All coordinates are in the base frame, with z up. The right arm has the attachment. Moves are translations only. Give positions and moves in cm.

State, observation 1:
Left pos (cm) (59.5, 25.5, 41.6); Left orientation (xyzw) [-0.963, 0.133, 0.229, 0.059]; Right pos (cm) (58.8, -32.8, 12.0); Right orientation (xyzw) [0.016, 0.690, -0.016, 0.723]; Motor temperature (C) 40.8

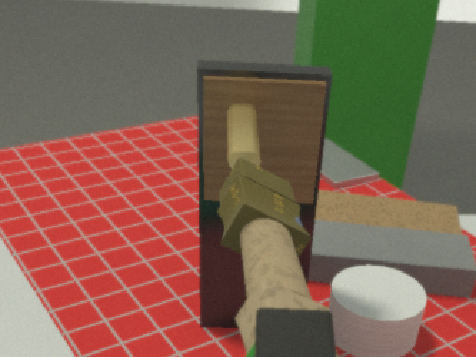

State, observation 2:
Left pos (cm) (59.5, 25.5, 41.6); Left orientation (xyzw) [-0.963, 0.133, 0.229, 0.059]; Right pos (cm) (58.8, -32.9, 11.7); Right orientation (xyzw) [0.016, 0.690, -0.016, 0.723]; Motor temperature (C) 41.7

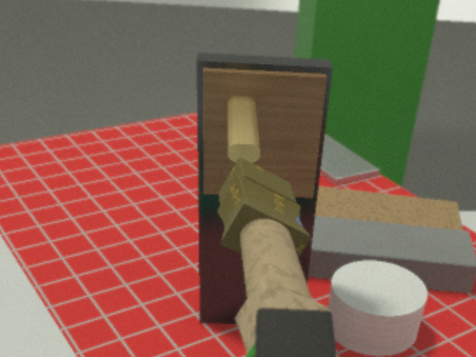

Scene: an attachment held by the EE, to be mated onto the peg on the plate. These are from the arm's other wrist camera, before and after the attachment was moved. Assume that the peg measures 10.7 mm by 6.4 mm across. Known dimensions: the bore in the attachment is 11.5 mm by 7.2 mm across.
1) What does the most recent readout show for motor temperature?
41.7 C
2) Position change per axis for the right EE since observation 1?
(0.0, -0.1, -0.3)
